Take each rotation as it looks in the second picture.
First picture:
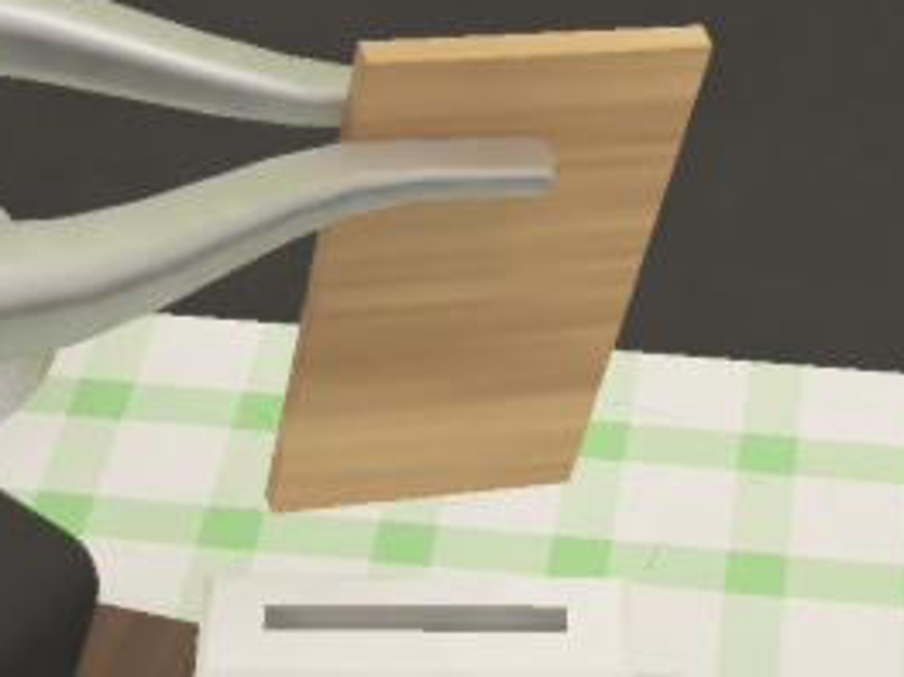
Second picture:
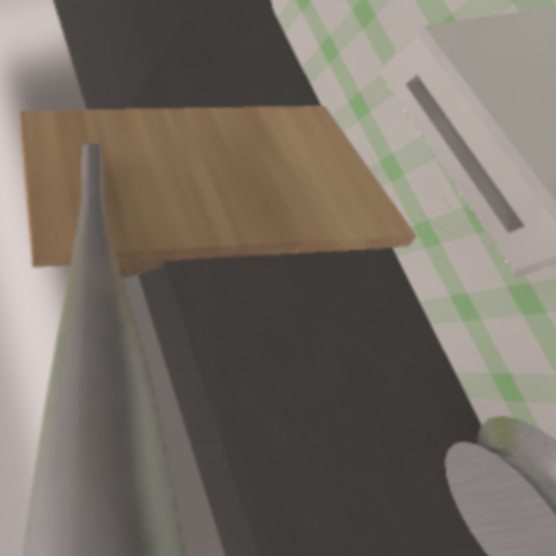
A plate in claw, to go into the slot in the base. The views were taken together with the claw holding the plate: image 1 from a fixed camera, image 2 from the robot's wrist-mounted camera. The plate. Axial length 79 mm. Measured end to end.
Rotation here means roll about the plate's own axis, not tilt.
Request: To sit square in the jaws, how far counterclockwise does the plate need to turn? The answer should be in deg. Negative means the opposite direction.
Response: 7

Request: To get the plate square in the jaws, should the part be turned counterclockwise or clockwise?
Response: counterclockwise
